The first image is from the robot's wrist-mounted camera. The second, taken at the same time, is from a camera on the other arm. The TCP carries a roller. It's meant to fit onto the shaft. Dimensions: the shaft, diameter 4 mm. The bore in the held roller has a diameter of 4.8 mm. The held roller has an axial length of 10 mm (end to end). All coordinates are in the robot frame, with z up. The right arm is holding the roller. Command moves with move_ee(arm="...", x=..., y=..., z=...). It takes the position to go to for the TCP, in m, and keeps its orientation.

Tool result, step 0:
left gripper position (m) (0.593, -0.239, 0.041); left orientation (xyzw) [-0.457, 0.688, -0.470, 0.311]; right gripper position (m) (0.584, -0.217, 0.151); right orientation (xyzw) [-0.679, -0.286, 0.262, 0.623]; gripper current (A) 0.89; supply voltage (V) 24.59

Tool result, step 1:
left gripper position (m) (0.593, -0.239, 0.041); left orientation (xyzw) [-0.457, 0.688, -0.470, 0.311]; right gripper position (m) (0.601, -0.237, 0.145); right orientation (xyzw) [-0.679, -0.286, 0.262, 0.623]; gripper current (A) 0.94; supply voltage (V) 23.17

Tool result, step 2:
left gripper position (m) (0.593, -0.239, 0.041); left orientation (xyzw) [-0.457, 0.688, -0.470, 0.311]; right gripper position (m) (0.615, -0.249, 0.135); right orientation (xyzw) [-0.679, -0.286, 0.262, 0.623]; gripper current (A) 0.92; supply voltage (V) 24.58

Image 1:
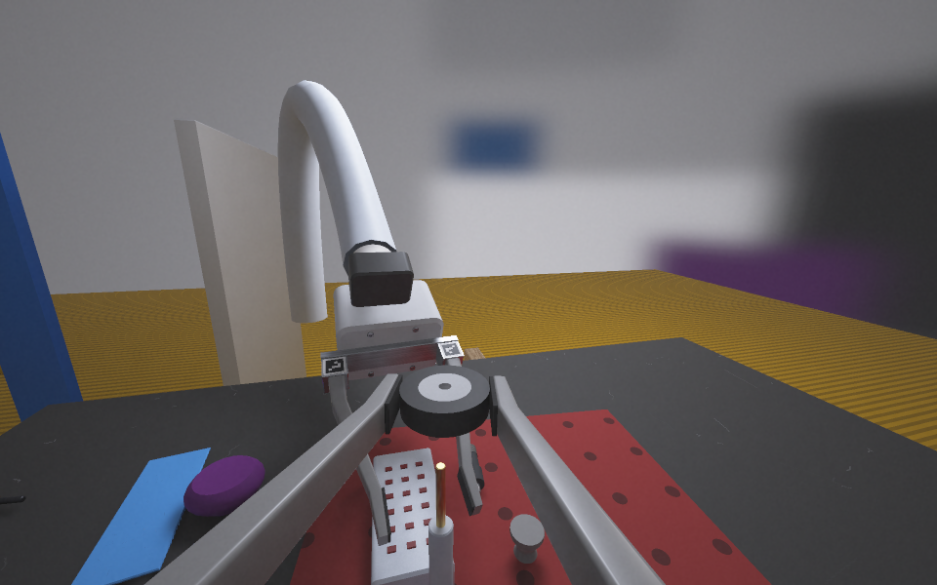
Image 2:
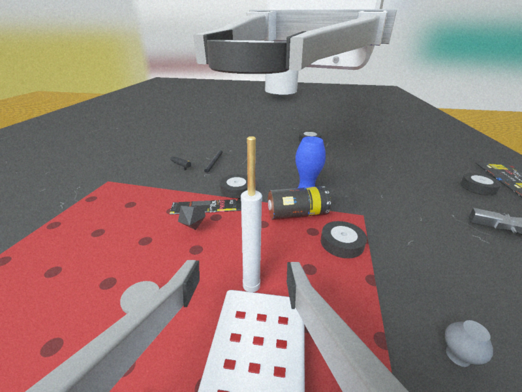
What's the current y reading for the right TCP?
-0.249 m
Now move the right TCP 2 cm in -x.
move_ee(arm="right", x=0.595, y=-0.249, z=0.135)
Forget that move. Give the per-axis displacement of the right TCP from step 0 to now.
(0.031, -0.032, -0.016)
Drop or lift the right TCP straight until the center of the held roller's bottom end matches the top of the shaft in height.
move_ee(arm="right", x=0.615, y=-0.249, z=0.107)
